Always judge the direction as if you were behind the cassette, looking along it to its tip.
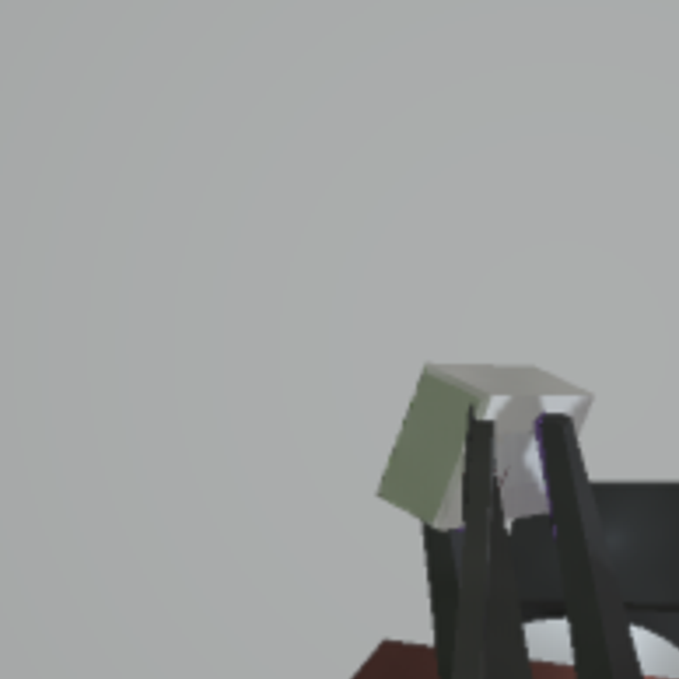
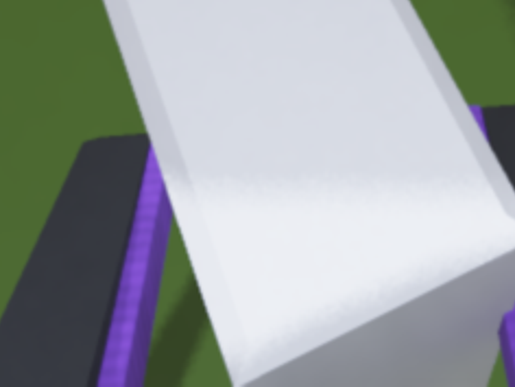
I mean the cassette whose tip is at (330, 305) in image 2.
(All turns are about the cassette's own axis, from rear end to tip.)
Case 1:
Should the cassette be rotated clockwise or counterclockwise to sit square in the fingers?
clockwise
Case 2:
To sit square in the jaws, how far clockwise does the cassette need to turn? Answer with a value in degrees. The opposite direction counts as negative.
21
